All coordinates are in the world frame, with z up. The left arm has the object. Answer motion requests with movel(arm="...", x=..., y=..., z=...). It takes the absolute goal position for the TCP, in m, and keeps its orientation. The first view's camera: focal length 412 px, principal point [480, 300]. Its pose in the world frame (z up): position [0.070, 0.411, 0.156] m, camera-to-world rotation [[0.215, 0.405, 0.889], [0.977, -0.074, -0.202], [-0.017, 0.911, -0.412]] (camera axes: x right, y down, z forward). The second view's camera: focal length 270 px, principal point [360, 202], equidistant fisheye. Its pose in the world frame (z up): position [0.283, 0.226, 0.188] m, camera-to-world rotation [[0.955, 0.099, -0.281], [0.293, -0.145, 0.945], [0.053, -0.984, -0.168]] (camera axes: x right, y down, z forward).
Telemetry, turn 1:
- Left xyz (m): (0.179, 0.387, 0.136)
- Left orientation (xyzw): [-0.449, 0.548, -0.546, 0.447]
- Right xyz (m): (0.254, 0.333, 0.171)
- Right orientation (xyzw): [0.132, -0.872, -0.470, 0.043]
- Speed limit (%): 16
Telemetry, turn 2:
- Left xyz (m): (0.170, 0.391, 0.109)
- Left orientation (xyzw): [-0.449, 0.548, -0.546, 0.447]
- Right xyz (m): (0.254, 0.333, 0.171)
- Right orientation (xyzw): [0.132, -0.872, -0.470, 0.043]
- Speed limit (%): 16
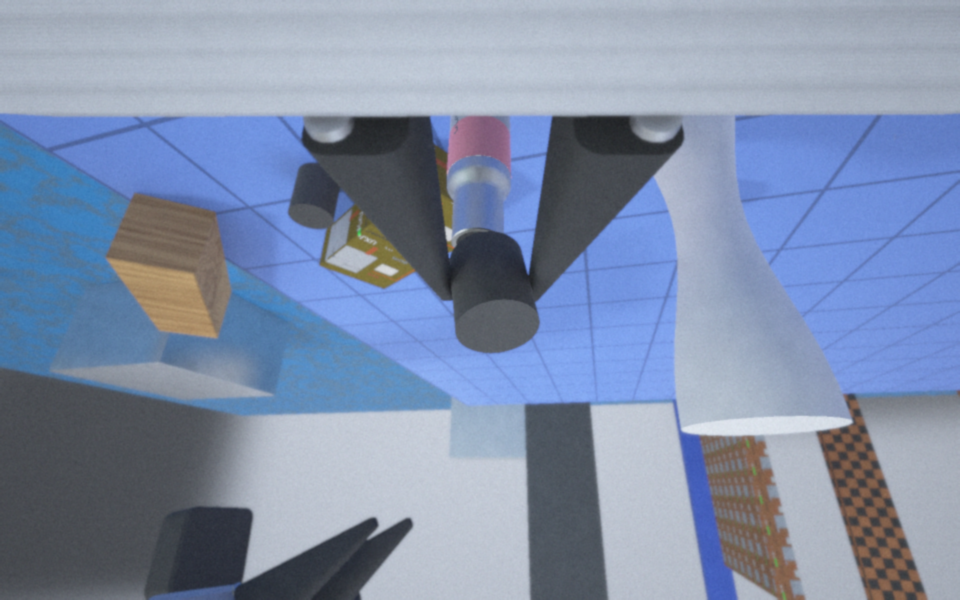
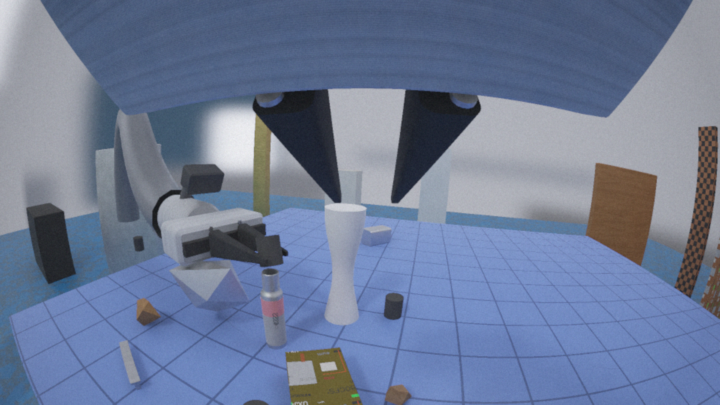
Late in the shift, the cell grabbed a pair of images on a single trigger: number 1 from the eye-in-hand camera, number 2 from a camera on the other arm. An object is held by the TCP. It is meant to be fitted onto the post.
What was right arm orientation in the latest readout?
[0.132, -0.872, -0.470, 0.043]
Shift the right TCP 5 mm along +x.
movel(arm="right", x=0.259, y=0.333, z=0.171)
